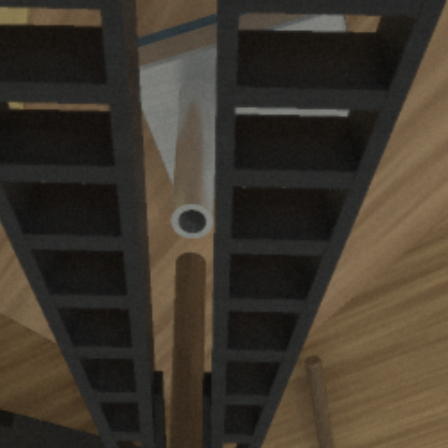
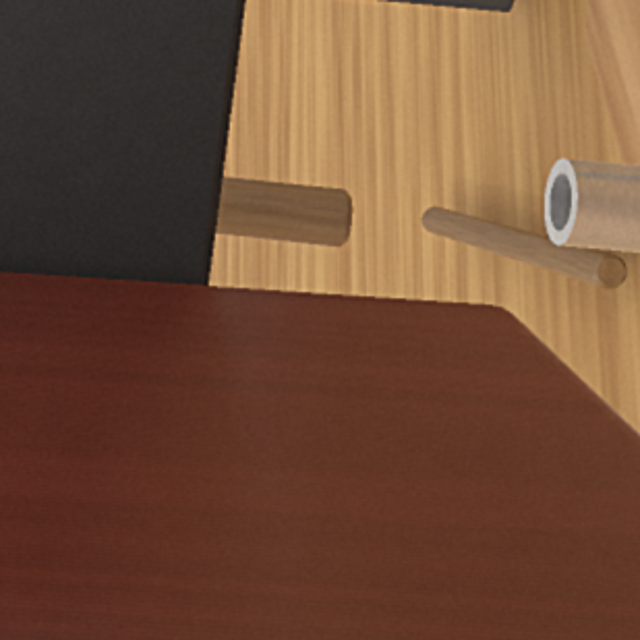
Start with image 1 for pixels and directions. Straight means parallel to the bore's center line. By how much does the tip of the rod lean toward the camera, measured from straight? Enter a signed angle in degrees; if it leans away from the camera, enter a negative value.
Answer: 4.5°

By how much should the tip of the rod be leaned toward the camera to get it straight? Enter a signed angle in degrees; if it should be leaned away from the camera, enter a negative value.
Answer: -4.5°

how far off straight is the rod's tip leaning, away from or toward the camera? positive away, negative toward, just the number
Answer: -4.5°

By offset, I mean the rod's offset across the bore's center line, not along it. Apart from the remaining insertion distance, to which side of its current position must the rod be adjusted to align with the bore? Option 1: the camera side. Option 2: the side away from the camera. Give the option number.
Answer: 2
